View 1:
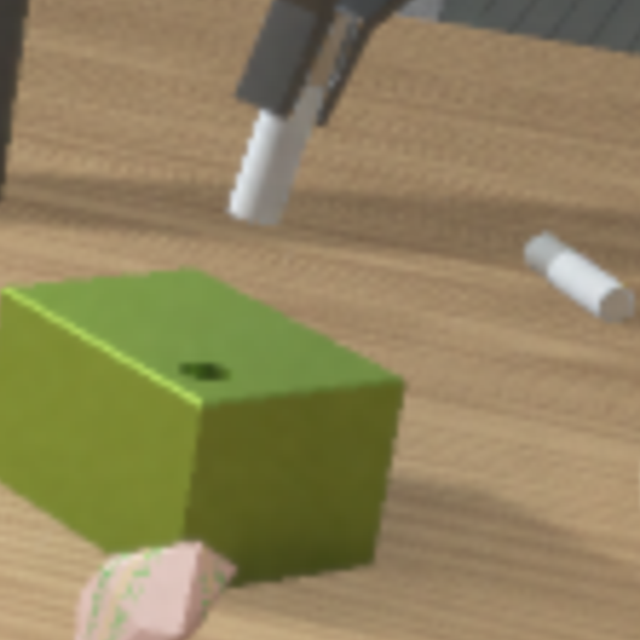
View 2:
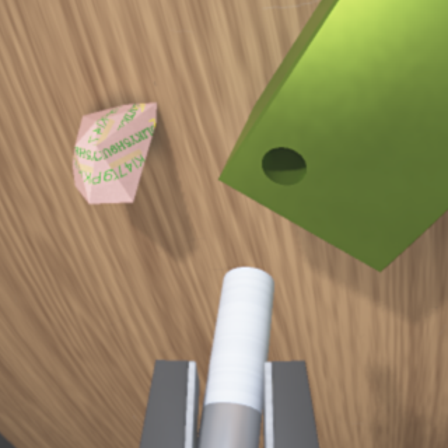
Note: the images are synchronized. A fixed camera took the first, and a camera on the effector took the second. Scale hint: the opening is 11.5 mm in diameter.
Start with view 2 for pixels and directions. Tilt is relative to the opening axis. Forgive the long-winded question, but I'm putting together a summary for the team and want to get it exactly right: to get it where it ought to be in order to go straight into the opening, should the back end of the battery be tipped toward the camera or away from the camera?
Toward

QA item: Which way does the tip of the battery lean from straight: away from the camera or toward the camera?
The tip leans 5° toward the camera.

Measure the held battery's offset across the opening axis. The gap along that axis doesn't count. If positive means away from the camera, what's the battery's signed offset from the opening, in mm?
+5.1 mm

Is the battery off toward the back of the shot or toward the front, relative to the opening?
Toward the back

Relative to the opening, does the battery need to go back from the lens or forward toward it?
Forward toward the lens, 5.1 mm.

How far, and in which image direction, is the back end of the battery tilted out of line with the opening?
9° to the right

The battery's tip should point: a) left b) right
b
